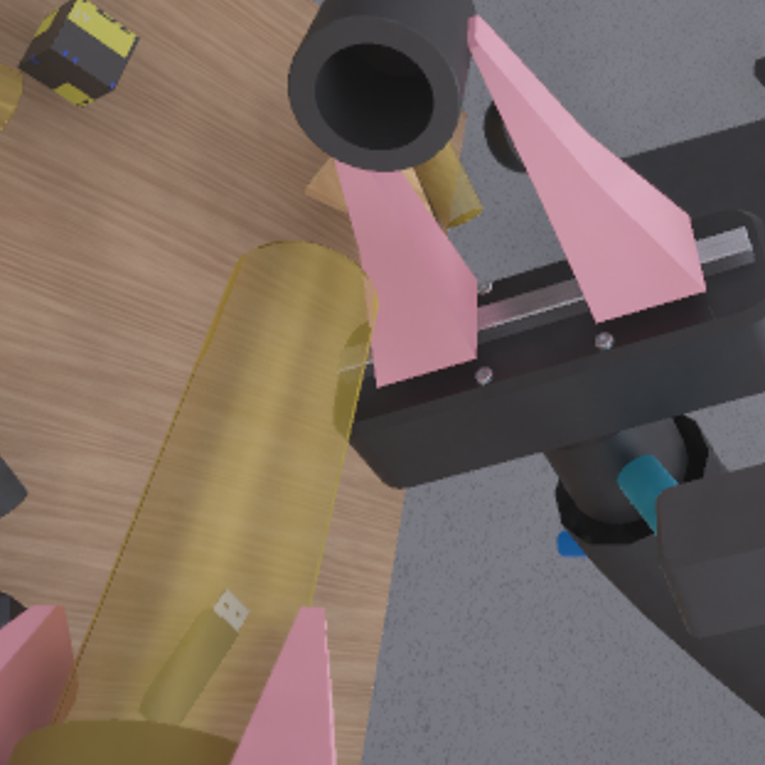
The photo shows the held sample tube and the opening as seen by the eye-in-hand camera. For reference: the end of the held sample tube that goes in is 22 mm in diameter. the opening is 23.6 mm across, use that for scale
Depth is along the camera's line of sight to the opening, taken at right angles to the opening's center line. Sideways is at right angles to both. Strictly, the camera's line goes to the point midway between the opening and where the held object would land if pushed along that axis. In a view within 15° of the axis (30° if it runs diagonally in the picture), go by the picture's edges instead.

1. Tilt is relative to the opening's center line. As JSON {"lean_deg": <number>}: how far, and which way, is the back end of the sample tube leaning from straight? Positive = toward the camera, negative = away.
{"lean_deg": -5}
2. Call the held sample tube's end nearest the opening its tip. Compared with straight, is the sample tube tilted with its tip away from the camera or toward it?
It's tilted with its tip toward the camera.
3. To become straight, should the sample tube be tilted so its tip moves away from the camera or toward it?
It should be tilted so its tip moves away from the camera.
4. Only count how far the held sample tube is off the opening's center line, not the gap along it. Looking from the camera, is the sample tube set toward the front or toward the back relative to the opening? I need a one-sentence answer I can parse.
It is set toward the back.
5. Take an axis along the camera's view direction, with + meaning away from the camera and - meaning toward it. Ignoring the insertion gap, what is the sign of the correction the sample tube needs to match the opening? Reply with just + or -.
-
